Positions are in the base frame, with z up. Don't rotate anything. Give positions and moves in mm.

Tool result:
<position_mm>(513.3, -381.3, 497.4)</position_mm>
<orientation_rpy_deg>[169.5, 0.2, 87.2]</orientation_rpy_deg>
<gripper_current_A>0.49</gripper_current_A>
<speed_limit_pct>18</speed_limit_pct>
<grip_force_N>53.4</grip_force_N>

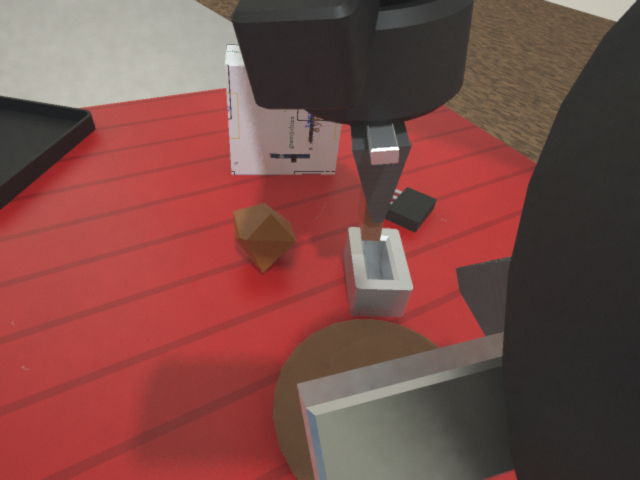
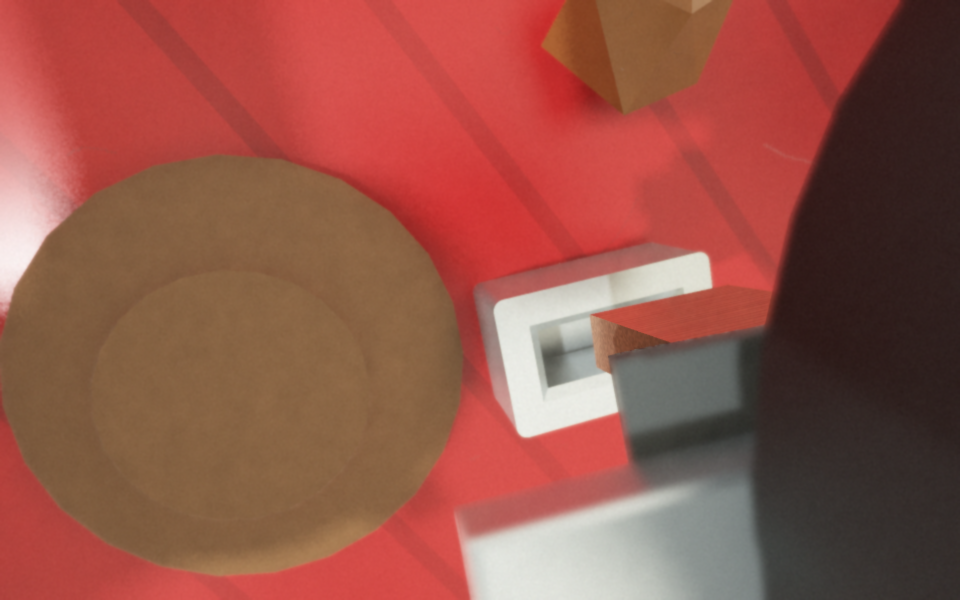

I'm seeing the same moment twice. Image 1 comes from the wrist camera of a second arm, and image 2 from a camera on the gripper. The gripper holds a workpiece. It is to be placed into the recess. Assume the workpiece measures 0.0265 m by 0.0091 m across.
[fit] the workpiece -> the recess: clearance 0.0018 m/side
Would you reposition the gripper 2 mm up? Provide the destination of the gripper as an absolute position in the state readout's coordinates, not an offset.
(513.3, -381.3, 499.4)

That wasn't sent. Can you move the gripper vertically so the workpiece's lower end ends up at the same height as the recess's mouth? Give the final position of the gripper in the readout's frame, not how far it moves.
(513.3, -381.3, 476.2)
